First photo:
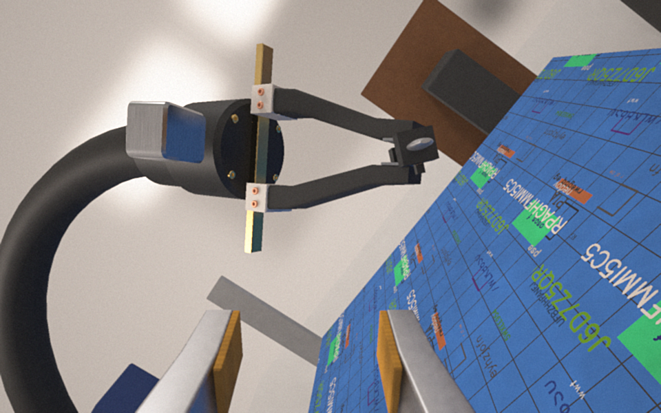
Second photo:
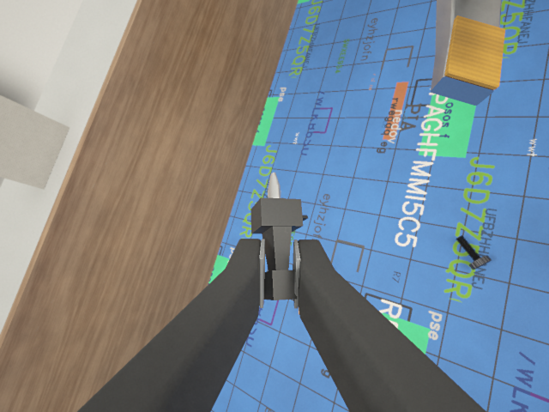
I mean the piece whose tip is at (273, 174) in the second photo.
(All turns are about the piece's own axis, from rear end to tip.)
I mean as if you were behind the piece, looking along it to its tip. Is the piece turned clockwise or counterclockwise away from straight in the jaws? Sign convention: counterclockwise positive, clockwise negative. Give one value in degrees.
-16
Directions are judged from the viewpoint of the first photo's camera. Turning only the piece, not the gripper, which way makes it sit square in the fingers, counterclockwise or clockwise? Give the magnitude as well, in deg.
clockwise, 16°
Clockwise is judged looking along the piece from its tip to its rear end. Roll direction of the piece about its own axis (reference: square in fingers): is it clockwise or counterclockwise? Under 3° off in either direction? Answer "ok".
counterclockwise
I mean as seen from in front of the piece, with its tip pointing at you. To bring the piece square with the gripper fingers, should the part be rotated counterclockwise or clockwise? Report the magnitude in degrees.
clockwise, 16°
